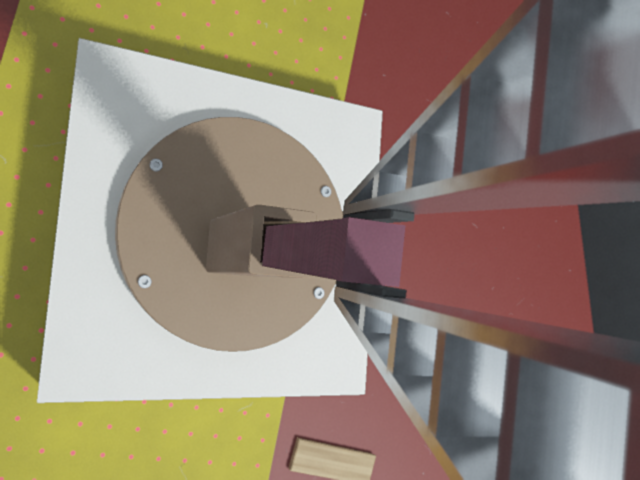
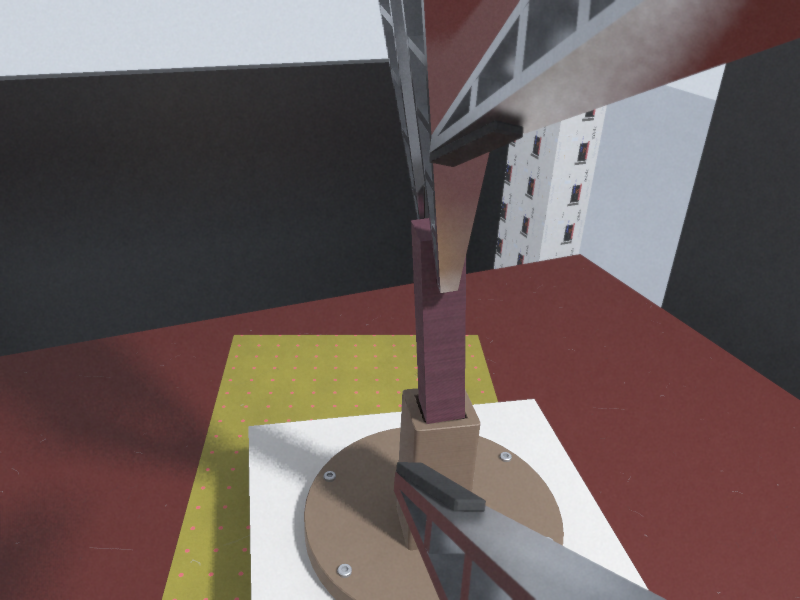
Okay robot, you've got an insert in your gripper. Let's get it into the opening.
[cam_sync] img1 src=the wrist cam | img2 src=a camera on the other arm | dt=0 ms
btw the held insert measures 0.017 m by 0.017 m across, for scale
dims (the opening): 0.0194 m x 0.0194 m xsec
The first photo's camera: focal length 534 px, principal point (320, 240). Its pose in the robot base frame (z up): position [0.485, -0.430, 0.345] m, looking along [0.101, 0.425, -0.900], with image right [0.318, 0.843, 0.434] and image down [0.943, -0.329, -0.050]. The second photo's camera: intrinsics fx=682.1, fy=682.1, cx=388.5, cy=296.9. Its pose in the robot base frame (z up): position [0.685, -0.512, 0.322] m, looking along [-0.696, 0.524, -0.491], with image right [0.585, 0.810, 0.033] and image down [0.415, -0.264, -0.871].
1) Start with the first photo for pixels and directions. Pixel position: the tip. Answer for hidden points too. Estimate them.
(283, 248)

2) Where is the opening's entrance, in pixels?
(283, 241)

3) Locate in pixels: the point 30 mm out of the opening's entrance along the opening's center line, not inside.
(313, 238)

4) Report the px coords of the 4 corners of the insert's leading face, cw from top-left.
(266, 226), (304, 231), (300, 270), (262, 266)

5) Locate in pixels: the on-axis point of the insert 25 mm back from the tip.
(301, 249)

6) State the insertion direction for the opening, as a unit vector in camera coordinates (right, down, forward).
[-0.43, 0.05, 0.90]

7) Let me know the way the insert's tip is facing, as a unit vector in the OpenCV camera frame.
[-0.34, 0.00, 0.94]

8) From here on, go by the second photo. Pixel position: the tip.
(441, 407)

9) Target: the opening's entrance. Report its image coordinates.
(440, 406)

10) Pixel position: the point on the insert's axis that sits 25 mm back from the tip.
(440, 364)

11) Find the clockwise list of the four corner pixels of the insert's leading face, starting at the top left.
(418, 398), (455, 392), (464, 417), (426, 424)

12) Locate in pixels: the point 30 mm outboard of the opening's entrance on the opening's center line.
(445, 350)

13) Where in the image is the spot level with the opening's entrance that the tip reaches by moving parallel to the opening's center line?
(441, 410)

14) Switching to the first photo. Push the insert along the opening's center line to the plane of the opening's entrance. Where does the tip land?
(282, 248)

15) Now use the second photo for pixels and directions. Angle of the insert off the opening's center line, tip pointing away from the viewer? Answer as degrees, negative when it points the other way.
+5

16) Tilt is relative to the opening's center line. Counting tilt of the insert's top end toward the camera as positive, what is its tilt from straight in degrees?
5°

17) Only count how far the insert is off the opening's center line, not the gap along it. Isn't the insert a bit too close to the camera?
Yes

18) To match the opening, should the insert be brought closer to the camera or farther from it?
Farther

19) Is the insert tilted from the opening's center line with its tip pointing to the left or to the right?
right

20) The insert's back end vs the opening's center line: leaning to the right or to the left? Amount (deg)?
5 degrees left

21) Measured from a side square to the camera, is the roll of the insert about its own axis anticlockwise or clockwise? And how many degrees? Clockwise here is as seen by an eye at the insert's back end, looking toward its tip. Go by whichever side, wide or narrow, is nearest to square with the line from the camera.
13 degrees anticlockwise

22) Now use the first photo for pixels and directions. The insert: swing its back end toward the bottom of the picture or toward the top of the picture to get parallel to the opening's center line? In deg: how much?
2 degrees up

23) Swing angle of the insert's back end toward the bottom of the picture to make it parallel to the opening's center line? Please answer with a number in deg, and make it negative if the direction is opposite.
-2
